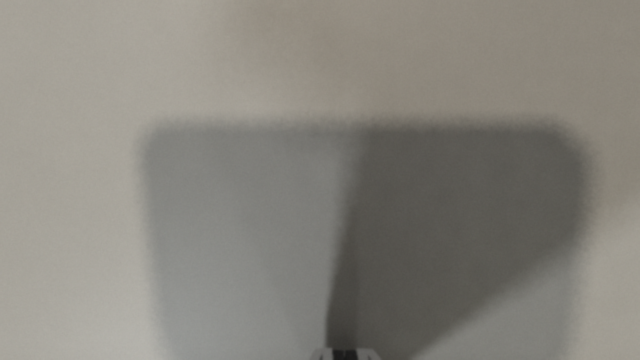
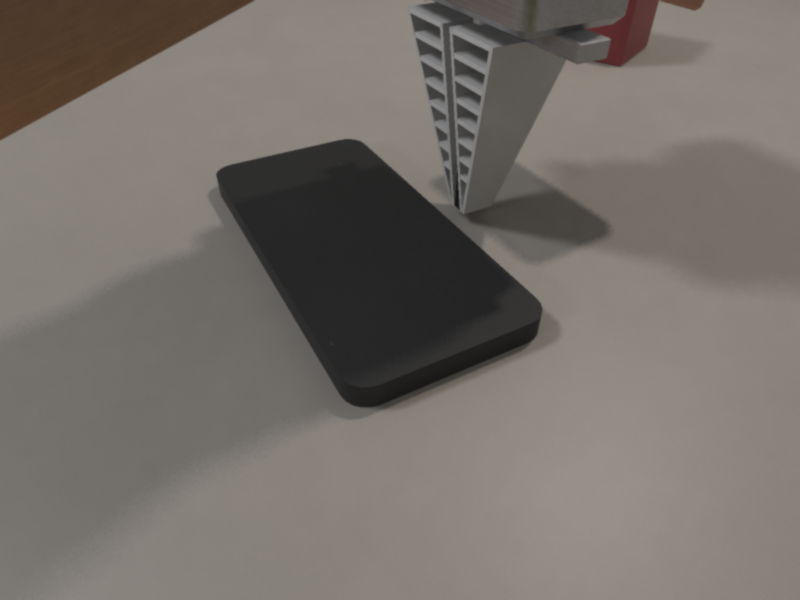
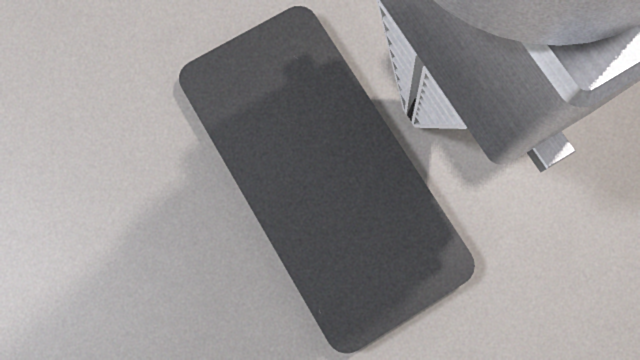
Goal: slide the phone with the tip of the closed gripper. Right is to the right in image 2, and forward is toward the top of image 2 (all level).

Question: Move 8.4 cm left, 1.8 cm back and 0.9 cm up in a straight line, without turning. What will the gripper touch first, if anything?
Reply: The phone
